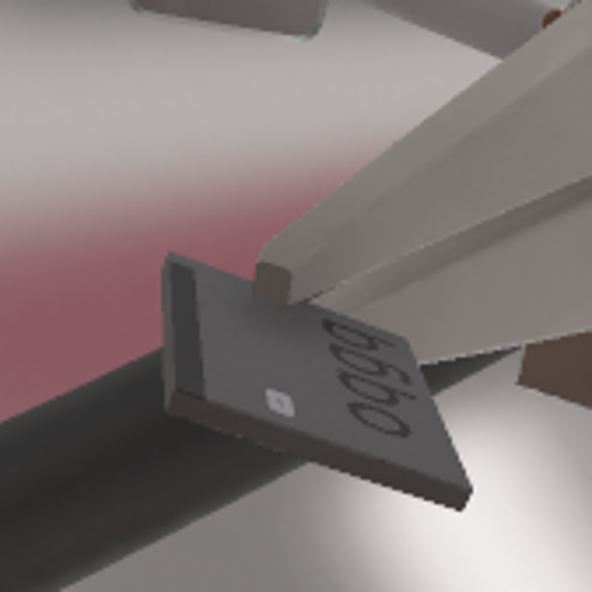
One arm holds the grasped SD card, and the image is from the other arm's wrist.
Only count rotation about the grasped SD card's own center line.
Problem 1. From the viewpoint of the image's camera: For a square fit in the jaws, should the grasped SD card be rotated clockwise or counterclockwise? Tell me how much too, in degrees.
Counterclockwise, 14°
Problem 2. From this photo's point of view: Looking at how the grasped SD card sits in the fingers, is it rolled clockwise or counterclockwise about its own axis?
Clockwise
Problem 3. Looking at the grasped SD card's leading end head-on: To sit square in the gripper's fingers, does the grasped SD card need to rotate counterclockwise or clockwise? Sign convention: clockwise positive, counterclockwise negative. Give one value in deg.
-14
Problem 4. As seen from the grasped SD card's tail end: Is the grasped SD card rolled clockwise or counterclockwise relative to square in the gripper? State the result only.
Counterclockwise
